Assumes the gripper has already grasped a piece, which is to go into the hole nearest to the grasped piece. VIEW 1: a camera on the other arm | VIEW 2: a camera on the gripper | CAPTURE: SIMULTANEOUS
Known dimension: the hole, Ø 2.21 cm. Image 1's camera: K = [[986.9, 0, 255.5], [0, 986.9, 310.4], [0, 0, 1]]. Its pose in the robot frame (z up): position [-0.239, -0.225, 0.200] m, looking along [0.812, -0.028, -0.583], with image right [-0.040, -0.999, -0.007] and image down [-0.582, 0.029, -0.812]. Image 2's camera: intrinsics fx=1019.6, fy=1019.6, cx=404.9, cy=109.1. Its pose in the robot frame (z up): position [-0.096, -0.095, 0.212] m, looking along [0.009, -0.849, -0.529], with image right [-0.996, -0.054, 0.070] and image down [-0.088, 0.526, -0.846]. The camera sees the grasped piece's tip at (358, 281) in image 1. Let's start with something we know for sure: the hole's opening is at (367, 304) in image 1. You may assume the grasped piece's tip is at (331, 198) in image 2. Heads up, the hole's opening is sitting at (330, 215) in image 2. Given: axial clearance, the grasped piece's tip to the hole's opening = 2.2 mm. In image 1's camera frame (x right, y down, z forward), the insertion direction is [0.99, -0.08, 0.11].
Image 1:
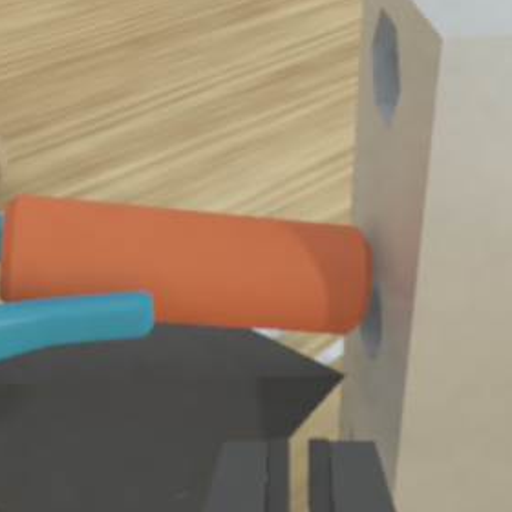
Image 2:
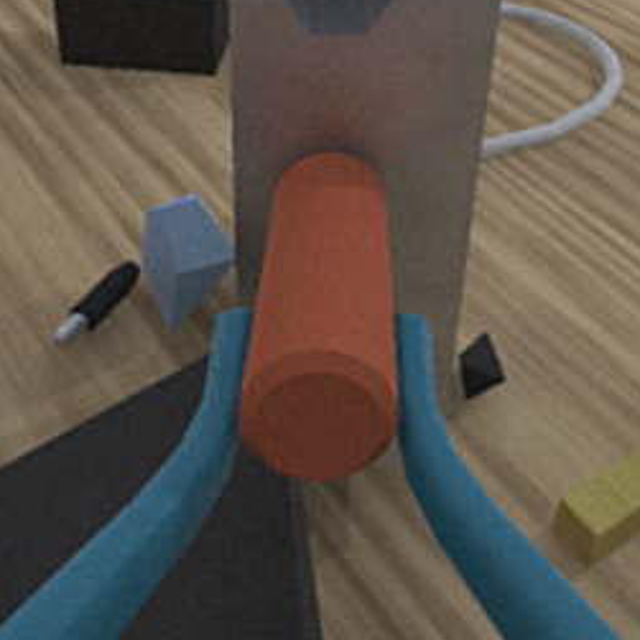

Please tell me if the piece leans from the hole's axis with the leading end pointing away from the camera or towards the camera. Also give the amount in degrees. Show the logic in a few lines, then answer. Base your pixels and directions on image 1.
If it were straight, the piece would be seen about 78° from end-on
It's seen about 72° from end-on
Its rear end leans 78 - 72 = 6° towards the camera, so its leading end points away from the camera
=> away, 6°
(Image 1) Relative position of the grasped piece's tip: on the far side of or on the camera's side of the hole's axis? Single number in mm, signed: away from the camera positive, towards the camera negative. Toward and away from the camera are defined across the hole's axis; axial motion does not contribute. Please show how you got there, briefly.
Image 1: leading end at (358, 281), hole at (367, 304)
Image 2: leading end at (331, 198), hole at (330, 215)
Let g be the gap along the axis, d the offset away from image 1's camera, and s the offset downward in image 1
s ≈ -4.7 mm
In image 1 it looks 1.4 mm out along the axis: 0.98 g + 0.22 d = 1.4
In image 2 it looks 0.1 mm across the axis (right is positive): -0.82 d + 0.58 s = 0.1
Solving: g = 2.2 mm, d = -3.4 mm
=> -3.4
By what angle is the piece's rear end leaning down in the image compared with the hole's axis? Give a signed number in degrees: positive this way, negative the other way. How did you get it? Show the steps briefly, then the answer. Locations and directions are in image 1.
Leading end at (358, 281)
50 mm back along its center line: (97, 259)
If it were straight, that would be at (97, 302)
The difference has a component of 42.5 px up in the image
At about 5.4 px/mm, that's 42.5 / 5.4 = 7.9 mm
Its rear end leans asin(7.9 / 50) = 9° that way, so its leading end points down in the image
=> -9
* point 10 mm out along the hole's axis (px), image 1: (317, 309)
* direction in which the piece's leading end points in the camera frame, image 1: [0.98, 0.07, 0.20]
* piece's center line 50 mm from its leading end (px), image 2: (322, 351)
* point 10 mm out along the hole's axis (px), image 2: (328, 248)
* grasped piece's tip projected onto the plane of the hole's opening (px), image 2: (331, 191)
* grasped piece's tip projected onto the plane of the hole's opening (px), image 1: (369, 280)
